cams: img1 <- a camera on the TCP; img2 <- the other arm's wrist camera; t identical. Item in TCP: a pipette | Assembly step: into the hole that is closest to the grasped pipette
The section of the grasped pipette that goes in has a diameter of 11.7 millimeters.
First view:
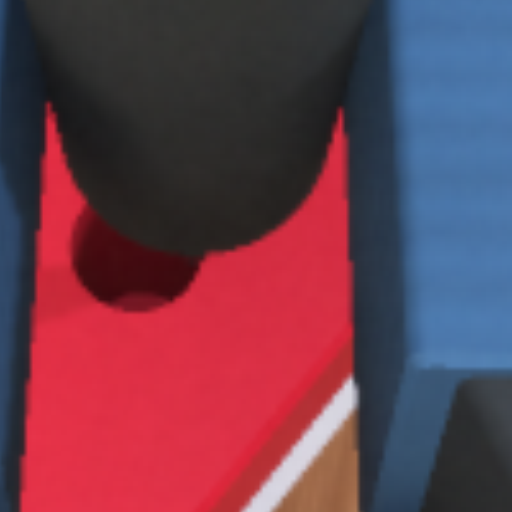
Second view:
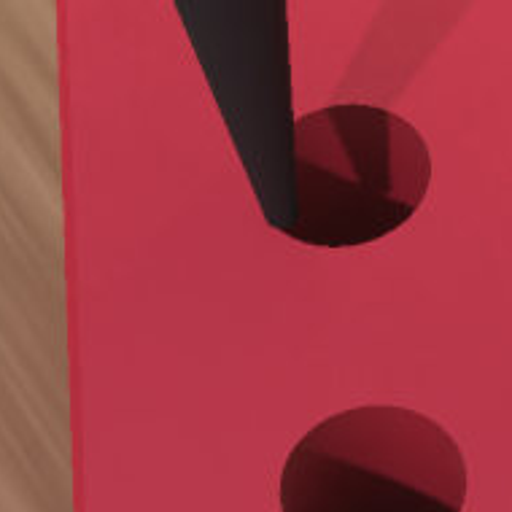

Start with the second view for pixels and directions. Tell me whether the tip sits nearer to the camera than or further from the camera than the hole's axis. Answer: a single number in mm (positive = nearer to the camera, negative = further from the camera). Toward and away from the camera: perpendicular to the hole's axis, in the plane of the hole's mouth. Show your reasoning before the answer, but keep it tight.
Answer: The second view: tip at (282, 215), hole at (342, 174)
The first view: tip at (193, 252), hole at (136, 245)
Let g be the gap along the axis, d the offset away from the second view's camera, and s the offset to the right in the second view
s ≈ -4.6 mm
In the second view it looks -1.9 mm out along the axis: 0.62 g + 0.79 d + 0.02 s = -1.9
In the first view it looks -0.8 mm out along the axis: 0.25 g - 0.75 d + 0.61 s = -0.8
Solving: g = 0.3 mm, d = -2.6 mm
=> +2.6
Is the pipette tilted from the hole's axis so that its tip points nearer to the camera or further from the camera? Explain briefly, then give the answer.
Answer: If it were straight, the pipette would be seen about 38° from end-on
It's seen about 41° from end-on
Its back end leans 41 - 38 = 3° further from the camera, so its tip points nearer to the camera
=> Nearer
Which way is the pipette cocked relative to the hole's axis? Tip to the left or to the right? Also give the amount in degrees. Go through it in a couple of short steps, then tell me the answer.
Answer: Tip at (282, 215)
10 mm back along its center line: (259, 116)
If it were straight, that would be at (263, 121)
The difference has a component of 3.1 px to the left
At about 15.42 px/mm, that's 3.1 / 15.42 = 0.2 mm
Its back end leans asin(0.2 / 10) = 1° that way, so its tip points to the right
=> Right, 1°
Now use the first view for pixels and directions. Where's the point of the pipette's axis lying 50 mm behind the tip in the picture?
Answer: (195, 99)
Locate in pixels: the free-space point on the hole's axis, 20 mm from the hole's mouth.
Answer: (133, 182)
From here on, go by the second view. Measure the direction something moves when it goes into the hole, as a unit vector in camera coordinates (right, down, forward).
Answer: [0.18, 0.42, 0.89]
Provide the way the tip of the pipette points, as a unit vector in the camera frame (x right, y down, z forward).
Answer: [0.20, 0.46, 0.86]
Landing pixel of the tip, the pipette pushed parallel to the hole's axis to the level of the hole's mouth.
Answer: (282, 217)
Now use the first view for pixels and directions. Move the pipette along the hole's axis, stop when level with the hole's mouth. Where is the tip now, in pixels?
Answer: (193, 253)
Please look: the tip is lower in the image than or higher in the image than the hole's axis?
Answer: Lower
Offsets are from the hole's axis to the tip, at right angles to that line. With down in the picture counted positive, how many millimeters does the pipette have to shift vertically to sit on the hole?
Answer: -0.6 mm
